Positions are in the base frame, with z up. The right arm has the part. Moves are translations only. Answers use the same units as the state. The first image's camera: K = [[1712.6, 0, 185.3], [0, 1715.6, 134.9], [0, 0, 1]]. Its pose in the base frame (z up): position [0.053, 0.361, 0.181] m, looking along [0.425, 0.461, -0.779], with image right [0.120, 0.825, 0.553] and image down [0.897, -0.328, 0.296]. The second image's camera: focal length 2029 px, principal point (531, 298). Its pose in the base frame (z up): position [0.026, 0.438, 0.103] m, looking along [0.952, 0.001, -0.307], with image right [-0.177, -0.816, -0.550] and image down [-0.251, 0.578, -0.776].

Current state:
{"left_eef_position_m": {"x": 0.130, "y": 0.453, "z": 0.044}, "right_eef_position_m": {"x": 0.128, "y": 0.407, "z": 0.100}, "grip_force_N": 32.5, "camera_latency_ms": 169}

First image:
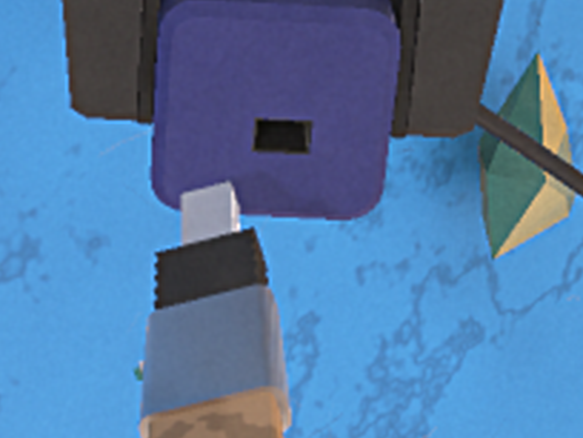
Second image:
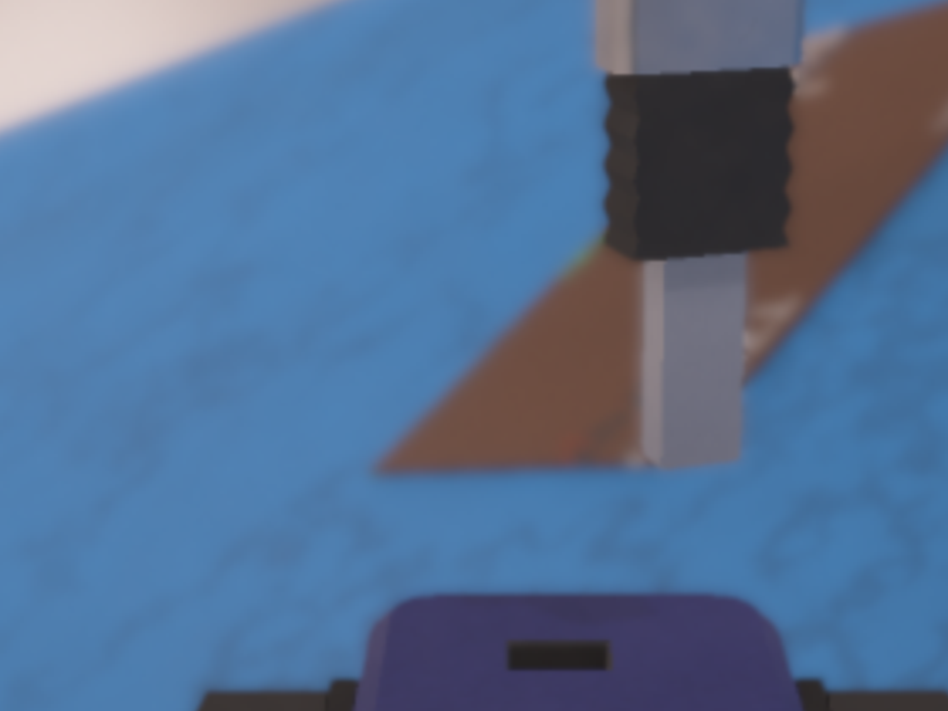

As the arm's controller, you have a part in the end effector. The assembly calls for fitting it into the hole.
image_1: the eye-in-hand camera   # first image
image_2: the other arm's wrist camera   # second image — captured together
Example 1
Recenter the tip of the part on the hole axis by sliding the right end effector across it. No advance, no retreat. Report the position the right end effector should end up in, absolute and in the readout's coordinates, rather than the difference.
{"x": 0.127, "y": 0.413, "z": 0.104}
